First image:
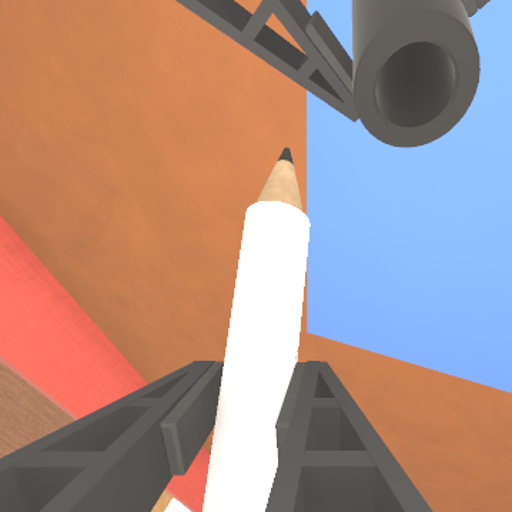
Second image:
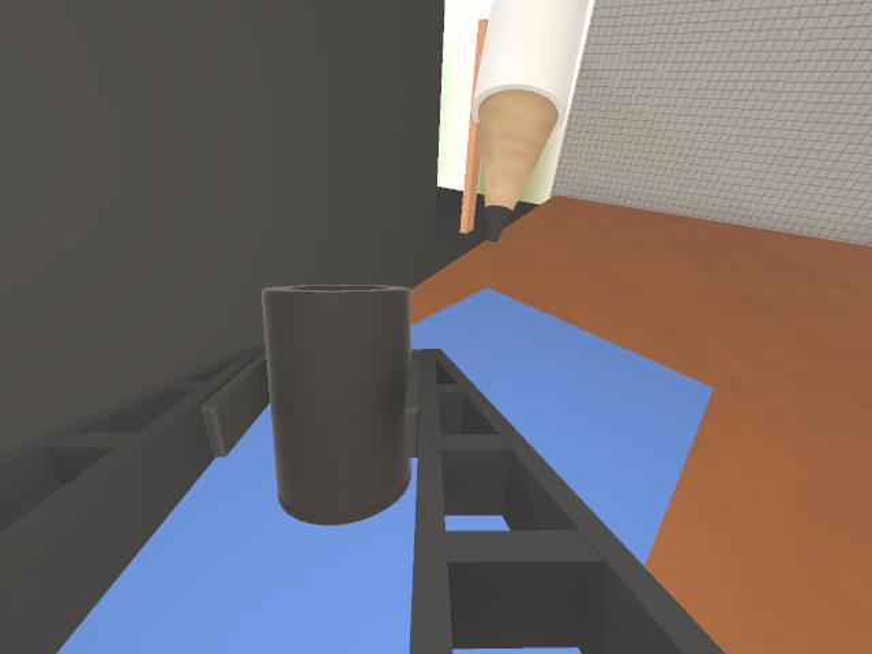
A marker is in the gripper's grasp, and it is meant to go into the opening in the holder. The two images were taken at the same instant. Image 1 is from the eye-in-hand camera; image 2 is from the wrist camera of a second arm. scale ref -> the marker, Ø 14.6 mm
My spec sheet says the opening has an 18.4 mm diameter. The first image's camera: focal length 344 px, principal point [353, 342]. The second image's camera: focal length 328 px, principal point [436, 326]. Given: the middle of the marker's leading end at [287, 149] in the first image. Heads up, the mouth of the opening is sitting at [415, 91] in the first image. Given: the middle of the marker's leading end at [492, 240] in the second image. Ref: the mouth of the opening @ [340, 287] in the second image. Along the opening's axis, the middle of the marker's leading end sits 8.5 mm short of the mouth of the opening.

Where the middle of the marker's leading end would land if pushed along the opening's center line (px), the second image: [490, 293]
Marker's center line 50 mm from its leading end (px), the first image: [263, 347]

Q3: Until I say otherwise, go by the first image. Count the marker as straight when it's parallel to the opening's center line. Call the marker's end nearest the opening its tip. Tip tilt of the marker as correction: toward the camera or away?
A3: As correction, the tip should be tilted 11° away from the camera.

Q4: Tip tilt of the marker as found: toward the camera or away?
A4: As found, the tip is tilted 11° toward the camera.

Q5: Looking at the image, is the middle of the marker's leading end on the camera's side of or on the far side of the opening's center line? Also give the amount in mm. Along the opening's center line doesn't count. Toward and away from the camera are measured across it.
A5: Far side, 8.2 mm

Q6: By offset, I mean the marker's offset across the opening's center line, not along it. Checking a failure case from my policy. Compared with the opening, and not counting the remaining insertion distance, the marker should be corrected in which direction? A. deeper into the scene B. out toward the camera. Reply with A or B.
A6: B
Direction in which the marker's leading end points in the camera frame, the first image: [0.05, -0.97, 0.24]
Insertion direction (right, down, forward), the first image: [-0.01, -0.91, 0.42]
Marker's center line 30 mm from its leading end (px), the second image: [530, 49]
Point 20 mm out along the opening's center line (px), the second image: [336, 186]

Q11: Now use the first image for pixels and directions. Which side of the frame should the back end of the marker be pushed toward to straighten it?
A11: Right

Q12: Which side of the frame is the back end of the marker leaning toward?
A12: Left
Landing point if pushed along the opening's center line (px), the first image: [289, 127]

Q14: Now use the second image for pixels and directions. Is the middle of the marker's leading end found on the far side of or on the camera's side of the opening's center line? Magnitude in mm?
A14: Camera's side, 16.3 mm

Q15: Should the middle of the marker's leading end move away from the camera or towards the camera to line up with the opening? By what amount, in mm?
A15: Away, 16.3 mm
